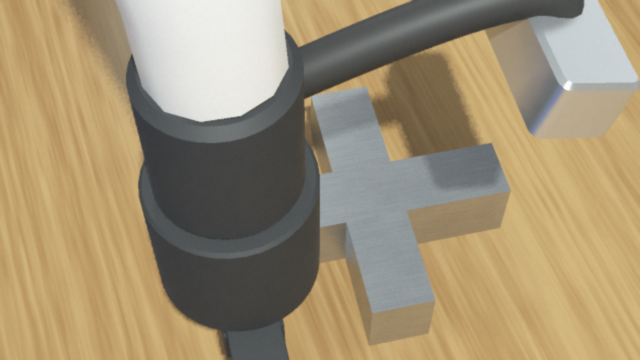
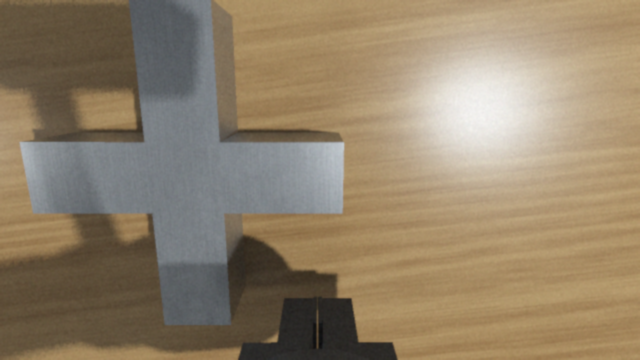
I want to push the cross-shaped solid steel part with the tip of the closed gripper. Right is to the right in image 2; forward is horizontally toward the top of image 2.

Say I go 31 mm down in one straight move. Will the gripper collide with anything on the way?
Yes.
